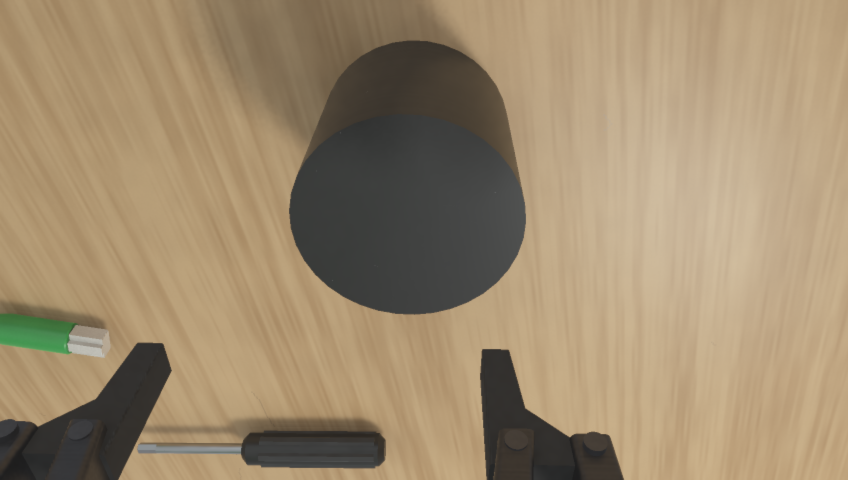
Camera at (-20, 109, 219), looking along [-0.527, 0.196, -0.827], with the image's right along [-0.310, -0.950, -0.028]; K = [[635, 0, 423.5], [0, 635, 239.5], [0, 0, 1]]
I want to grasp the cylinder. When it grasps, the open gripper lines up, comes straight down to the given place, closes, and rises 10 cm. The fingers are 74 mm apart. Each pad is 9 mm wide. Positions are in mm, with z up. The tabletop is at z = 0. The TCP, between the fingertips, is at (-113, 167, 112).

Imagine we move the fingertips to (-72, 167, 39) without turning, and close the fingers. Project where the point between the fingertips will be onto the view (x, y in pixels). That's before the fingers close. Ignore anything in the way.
(308, 87)

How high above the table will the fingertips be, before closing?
39 mm

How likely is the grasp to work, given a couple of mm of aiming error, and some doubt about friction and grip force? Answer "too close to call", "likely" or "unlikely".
unlikely
